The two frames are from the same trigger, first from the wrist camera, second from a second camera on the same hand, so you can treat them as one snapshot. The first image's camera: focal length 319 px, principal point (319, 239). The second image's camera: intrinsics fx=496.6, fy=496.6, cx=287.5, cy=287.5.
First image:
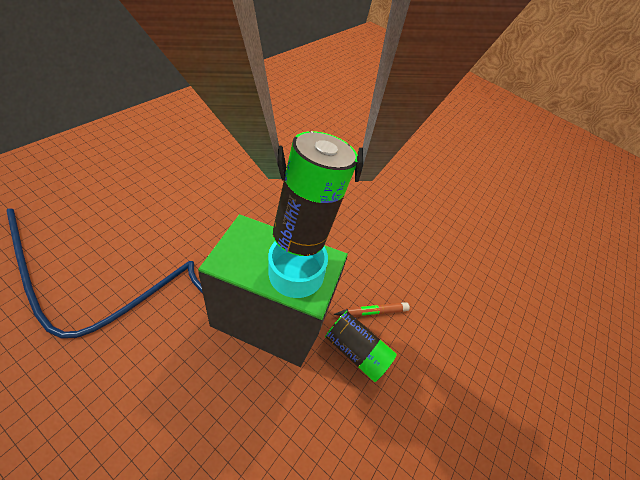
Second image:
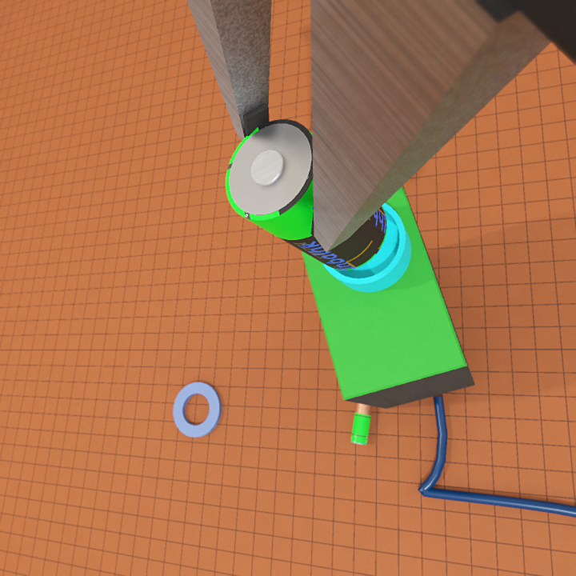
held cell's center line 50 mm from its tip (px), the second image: (286, 182)
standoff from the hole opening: 20 mm
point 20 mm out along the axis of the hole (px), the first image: (300, 237)
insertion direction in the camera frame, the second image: [0.35, 0.18, 0.92]
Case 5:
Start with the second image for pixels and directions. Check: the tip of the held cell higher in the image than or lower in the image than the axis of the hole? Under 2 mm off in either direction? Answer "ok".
ok
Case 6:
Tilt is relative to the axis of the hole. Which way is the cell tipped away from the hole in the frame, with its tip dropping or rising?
dropping
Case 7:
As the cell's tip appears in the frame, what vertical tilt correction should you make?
Tip tilted up
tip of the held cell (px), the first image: (299, 235)
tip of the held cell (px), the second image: (348, 231)
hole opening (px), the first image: (298, 256)
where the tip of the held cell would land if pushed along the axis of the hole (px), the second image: (359, 243)
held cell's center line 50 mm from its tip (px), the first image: (320, 168)
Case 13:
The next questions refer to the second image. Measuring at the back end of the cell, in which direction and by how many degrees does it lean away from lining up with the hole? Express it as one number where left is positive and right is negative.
+9.9°
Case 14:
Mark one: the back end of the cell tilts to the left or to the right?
left
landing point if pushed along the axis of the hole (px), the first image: (297, 254)
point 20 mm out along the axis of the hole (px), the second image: (349, 227)
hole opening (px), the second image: (360, 240)
